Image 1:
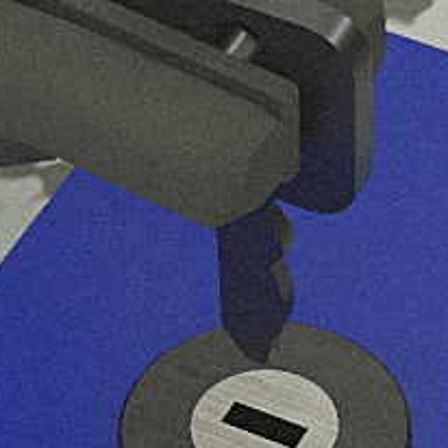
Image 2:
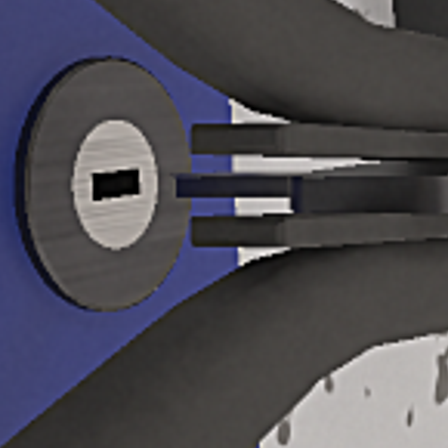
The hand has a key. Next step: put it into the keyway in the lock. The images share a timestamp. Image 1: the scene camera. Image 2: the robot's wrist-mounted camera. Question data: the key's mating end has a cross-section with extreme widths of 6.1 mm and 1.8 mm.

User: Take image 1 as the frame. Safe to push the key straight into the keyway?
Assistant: Yes. It's lined up and straight, so push it straight in.
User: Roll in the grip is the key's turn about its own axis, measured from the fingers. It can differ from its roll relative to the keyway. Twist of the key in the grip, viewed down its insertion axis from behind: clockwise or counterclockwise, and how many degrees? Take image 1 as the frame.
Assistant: Counterclockwise 5°
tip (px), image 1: (261, 354)
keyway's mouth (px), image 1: (264, 425)
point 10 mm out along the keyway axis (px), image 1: (261, 342)
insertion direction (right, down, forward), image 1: [0.01, 0.63, 0.77]
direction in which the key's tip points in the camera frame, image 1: [0.01, 0.63, 0.77]
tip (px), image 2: (175, 184)
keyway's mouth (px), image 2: (116, 184)
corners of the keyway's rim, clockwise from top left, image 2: (91, 173), (138, 167), (140, 194), (93, 201)
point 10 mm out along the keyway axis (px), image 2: (185, 184)
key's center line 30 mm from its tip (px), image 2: (428, 184)
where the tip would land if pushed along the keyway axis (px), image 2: (116, 183)
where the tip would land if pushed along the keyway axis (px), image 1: (264, 425)
